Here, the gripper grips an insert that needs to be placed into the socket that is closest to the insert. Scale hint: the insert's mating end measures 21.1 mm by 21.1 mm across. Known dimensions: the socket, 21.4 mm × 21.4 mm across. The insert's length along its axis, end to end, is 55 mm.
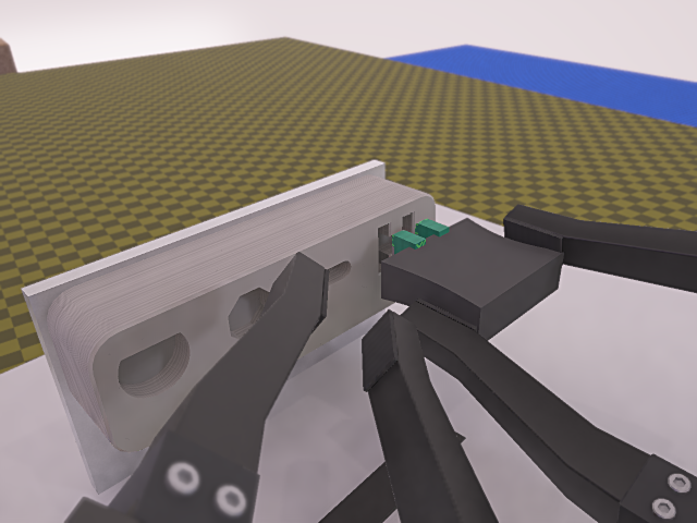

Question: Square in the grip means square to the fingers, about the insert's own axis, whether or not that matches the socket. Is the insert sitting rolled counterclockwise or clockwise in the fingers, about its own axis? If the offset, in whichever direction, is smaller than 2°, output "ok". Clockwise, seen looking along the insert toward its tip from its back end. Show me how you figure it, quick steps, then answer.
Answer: Across its tip, its midline runs from [408, 268] to [408, 226]
Square in the fingers, that would run from [412, 265] to [404, 229]
So it's rolled about 15° clockwise
Final answer: clockwise
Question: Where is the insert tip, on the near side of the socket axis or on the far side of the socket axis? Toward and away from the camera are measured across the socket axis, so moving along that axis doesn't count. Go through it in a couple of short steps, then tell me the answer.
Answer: Tip at [408, 248], socket at [396, 243]
Gap along the axis ≈ 7.9 mm
Pushed straight in, it lands at [394, 242]
Its miss has a component of 2.3 px to the near side
Scale that way ≈ 1.39 px/mm
Offset = 2.3 / 1.39 = 1.7 mm
Final answer: near side
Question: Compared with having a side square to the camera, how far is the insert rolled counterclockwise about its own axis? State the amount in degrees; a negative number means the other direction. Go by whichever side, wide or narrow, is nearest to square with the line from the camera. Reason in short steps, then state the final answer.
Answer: Across its tip, its midline runs from [408, 268] to [408, 226]
Square to the camera, that would run from [399, 270] to [417, 226]
So it's rolled about 35° counterclockwise
Final answer: 35
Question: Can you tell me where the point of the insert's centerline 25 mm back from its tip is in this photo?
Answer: [455, 268]
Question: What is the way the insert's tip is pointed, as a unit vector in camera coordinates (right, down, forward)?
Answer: [-0.69, -0.34, 0.65]
